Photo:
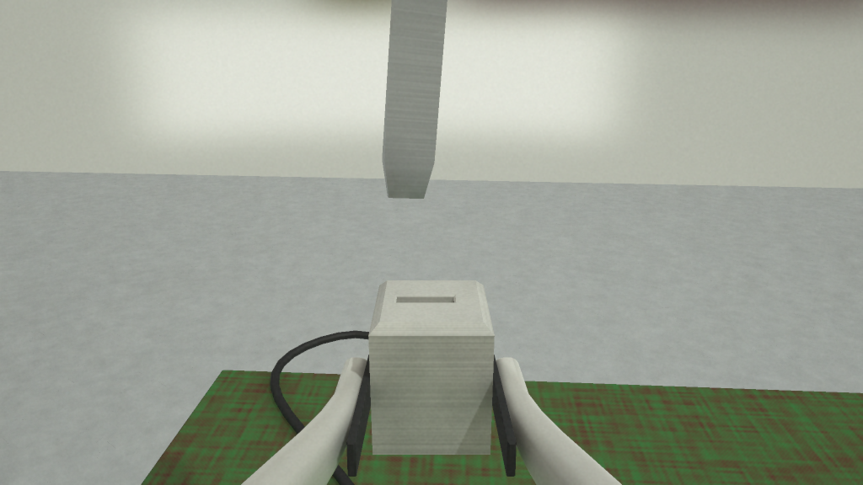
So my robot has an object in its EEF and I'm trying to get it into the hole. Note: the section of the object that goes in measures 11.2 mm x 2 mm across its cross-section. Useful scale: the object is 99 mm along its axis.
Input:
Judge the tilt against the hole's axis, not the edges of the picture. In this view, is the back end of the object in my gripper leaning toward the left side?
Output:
No

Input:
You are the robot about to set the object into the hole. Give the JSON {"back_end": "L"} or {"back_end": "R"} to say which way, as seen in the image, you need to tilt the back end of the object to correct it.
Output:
{"back_end": "L"}

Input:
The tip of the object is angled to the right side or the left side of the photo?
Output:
It is angled to the left side.

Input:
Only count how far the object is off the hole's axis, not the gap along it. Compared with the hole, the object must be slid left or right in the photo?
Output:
Right

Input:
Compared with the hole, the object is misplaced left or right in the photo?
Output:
Left

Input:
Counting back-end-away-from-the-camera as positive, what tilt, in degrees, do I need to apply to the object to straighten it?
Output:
-5 degrees
